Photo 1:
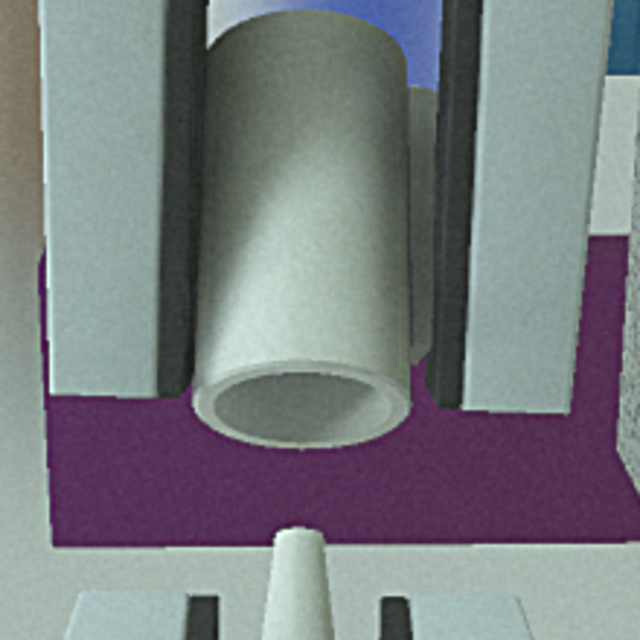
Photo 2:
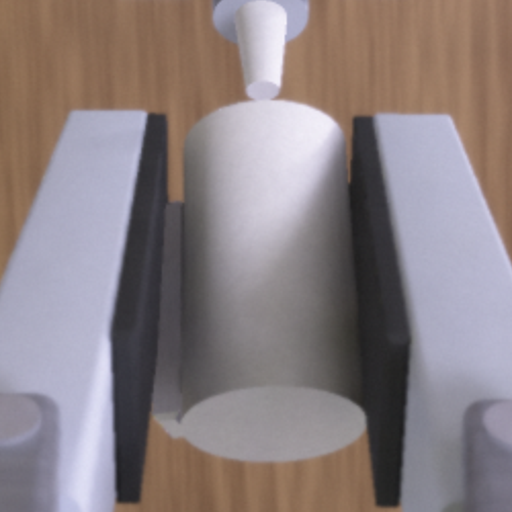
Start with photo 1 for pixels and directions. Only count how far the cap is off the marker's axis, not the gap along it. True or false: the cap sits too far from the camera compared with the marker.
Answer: False

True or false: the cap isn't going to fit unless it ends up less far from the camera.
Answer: False

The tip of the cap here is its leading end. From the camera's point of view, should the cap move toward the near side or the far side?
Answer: Toward the far side.
